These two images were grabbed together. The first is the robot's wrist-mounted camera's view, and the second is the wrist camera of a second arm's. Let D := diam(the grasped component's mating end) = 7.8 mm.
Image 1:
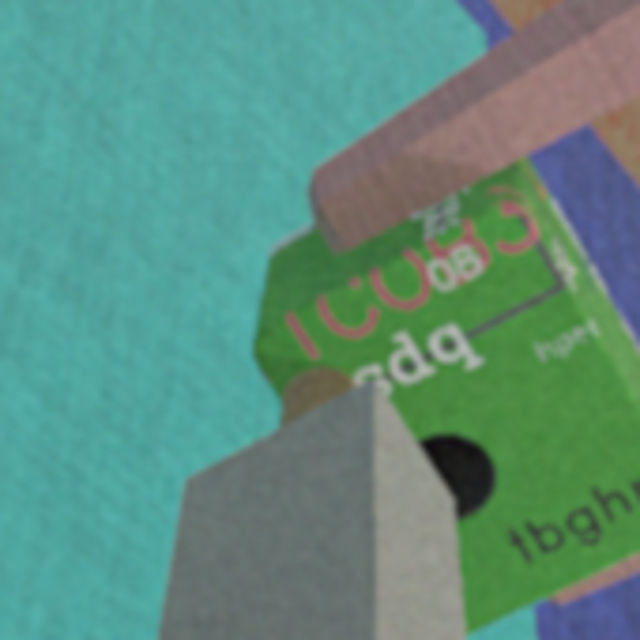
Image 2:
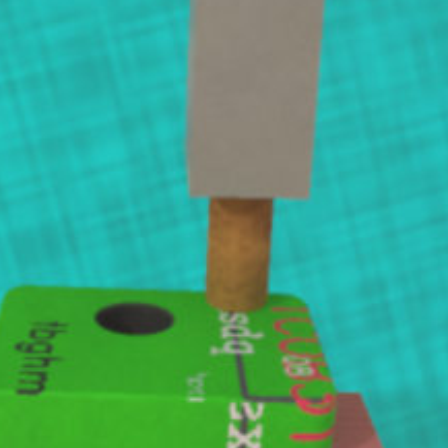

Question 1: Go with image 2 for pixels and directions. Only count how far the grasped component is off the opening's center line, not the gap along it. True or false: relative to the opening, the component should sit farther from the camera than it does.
False

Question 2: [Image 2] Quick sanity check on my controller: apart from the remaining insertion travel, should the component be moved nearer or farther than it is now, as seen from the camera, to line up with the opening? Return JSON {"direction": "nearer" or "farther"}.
{"direction": "nearer"}

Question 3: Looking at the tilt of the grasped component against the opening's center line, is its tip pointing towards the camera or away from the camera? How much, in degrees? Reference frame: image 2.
1 degree away
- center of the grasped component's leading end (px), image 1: (322, 403)
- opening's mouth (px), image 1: (446, 478)
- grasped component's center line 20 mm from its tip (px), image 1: (318, 507)
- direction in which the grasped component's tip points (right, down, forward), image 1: [0.01, -0.40, 0.92]
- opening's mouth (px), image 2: (134, 318)
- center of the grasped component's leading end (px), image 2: (236, 300)
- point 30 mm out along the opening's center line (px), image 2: (143, 70)
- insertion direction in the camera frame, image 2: [-0.04, 0.95, 0.32]
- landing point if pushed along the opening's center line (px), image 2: (235, 301)
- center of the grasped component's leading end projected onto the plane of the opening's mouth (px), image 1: (322, 402)

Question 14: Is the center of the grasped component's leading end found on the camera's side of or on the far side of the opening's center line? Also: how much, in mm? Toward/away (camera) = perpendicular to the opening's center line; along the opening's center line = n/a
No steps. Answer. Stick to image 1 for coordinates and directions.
7.5 mm to the camera's side

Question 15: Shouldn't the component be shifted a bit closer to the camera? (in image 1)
No
